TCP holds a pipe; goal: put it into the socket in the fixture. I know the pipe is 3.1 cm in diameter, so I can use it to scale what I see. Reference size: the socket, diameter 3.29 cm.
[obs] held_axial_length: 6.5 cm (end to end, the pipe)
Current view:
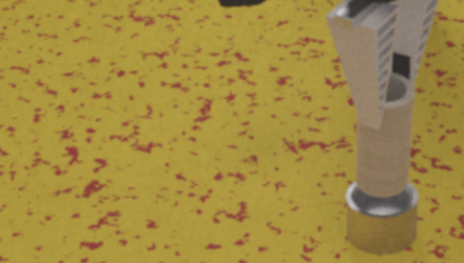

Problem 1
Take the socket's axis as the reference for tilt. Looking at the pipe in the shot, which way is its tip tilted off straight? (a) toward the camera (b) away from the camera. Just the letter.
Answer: b
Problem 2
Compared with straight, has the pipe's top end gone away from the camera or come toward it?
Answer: Toward
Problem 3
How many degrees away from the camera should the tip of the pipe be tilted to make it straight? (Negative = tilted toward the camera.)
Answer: -7°
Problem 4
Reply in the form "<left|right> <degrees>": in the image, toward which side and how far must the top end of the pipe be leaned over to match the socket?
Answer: left 2
